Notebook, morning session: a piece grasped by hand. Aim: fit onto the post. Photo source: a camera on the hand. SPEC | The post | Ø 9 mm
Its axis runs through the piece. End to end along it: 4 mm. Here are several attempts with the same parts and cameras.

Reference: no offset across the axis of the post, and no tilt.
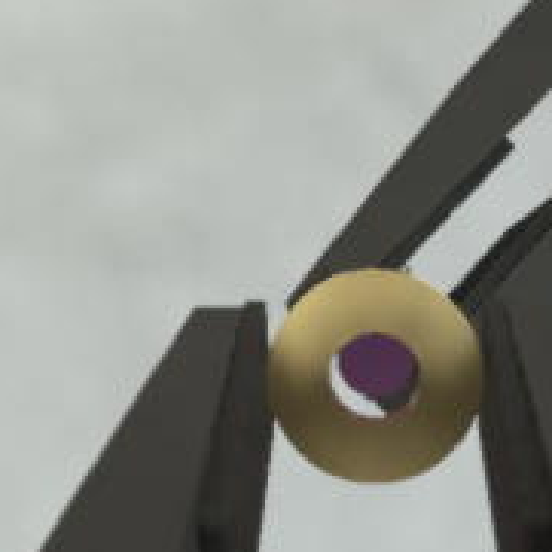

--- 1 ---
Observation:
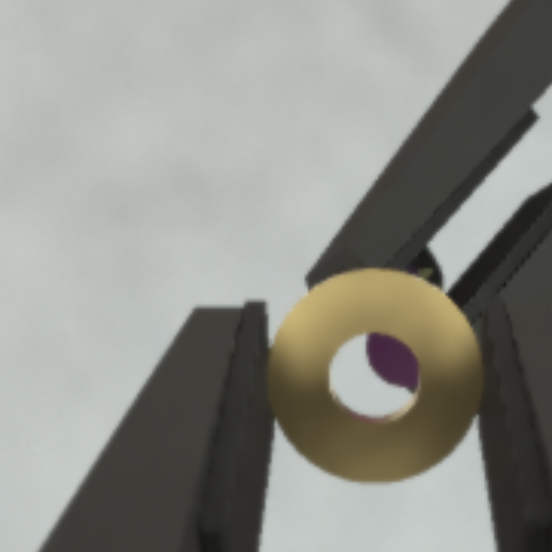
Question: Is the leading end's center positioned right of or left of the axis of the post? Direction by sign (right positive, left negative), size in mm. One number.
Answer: -3.6

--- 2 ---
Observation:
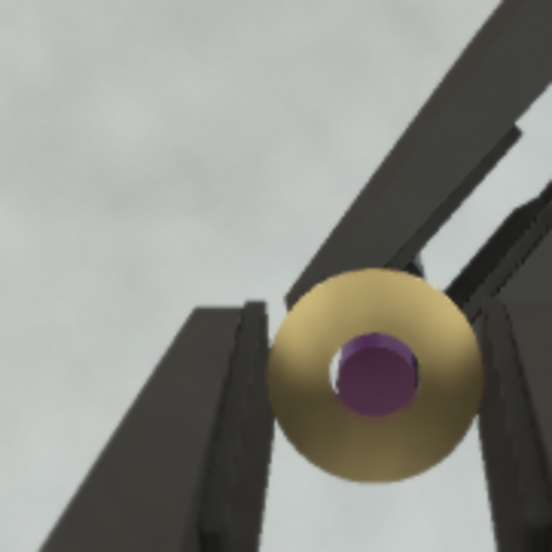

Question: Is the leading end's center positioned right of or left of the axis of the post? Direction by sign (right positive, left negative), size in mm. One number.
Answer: -0.1
